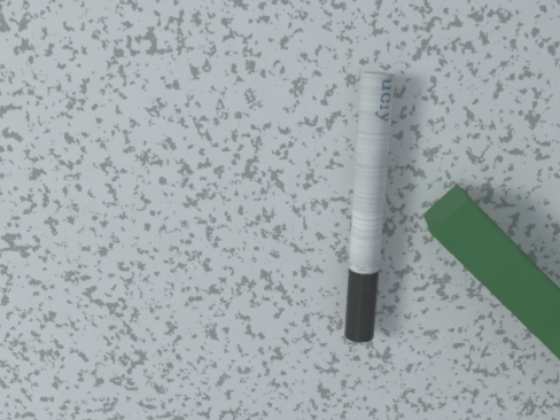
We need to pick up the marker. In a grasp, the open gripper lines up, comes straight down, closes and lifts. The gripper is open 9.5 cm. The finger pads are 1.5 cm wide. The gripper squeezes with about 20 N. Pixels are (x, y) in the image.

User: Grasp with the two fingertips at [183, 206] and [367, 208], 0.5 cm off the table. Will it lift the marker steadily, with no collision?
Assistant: No.
